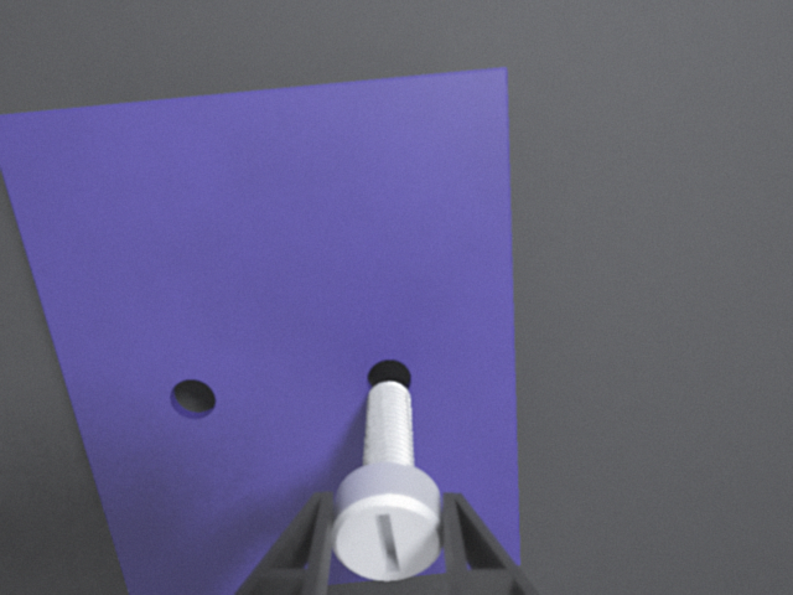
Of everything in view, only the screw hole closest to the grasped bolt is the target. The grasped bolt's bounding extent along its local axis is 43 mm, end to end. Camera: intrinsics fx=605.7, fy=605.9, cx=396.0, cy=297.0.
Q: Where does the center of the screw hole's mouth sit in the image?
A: (389, 379)
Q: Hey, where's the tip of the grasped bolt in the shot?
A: (388, 399)
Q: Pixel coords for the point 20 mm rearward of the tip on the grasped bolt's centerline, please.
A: (388, 455)
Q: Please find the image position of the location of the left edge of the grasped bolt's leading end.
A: (368, 400)
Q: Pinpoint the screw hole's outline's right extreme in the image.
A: (411, 378)
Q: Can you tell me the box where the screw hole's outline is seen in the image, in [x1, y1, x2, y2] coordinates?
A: [366, 359, 411, 399]
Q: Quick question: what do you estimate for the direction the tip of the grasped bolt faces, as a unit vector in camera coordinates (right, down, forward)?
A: [-0.01, -0.41, 0.91]
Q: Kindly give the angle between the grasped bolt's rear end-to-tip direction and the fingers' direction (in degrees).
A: 7
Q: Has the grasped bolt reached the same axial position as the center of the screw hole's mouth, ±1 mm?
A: Yes
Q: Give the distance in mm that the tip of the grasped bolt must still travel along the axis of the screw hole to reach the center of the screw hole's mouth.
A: 1 mm
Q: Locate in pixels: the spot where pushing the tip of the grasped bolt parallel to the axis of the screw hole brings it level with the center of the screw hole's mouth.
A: (388, 397)
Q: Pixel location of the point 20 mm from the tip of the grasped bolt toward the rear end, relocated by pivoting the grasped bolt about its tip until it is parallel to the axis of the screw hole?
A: (392, 448)
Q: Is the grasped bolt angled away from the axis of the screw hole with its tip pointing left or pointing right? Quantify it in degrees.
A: 2° right
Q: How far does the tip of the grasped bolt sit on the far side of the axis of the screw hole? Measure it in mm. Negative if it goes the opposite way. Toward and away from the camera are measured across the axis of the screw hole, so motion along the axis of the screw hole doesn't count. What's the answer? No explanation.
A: 5
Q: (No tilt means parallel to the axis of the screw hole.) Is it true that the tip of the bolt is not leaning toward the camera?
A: No
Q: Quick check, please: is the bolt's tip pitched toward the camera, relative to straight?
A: Yes
